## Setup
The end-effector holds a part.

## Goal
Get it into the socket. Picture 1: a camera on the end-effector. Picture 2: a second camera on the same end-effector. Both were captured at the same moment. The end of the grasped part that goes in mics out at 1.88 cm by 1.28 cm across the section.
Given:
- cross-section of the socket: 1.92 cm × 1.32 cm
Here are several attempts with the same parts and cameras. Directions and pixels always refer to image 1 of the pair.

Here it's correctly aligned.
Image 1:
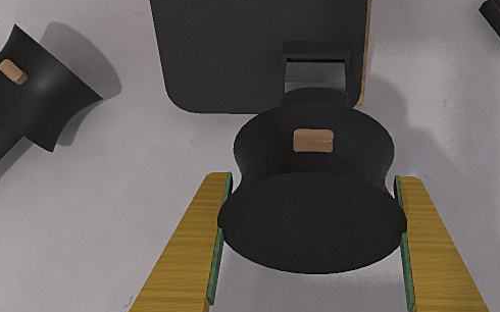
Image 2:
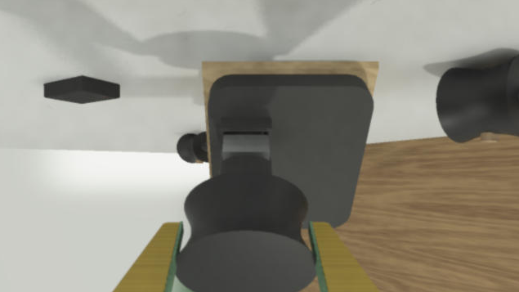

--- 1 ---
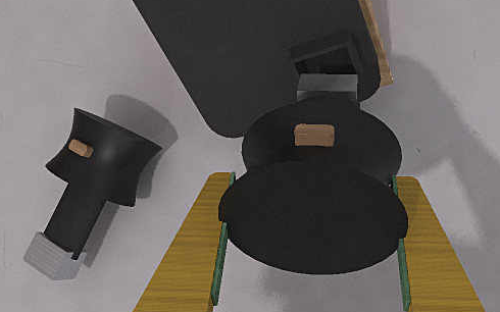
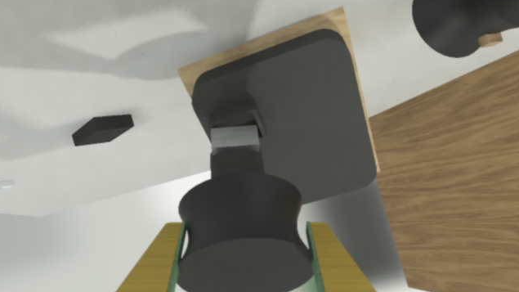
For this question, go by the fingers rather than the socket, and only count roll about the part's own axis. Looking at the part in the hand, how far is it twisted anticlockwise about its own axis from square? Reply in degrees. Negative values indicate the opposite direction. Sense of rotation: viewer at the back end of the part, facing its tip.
2

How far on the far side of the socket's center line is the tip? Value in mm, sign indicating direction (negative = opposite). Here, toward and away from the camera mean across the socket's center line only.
2.5

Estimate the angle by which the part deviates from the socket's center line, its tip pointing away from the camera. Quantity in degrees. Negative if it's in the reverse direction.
5
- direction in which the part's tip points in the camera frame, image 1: [0.12, -0.51, 0.85]

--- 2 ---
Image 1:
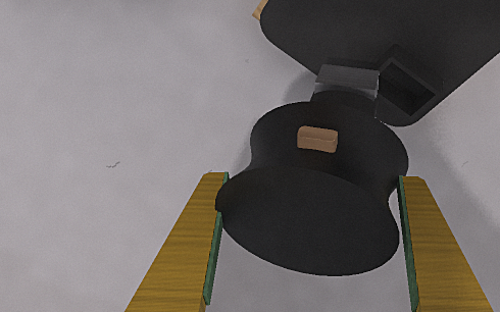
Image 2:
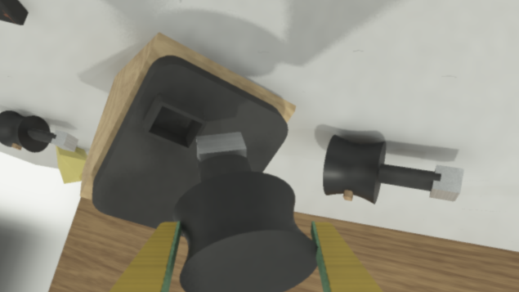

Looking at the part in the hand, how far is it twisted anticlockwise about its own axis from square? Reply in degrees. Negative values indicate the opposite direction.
-1

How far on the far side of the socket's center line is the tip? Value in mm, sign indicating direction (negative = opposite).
-3.3

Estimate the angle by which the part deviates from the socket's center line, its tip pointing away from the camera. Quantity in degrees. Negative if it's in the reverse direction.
5
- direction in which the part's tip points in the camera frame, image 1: [0.24, -0.56, 0.80]
